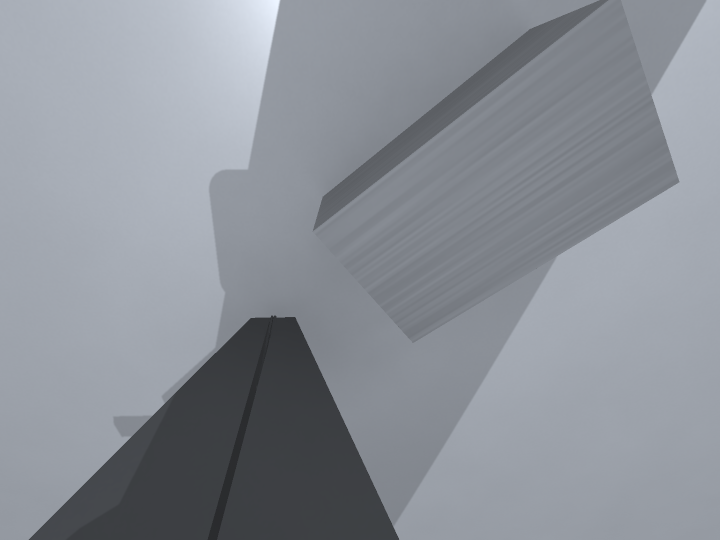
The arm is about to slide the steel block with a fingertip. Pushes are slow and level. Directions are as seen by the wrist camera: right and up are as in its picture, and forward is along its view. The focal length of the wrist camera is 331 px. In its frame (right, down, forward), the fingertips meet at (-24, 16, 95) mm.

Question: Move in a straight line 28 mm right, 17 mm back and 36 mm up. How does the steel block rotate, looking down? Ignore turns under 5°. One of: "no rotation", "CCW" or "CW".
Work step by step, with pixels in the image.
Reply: The push goes from (276, 325) to (378, 185).
In the image, it goes mostly up.
The center of mass is at (469, 190). Projected to the push's height, it's at (460, 184).
The push's line passes left of the center of mass.
Pushing up, left of the center of mass, turns it clockwise.
Answer: CW
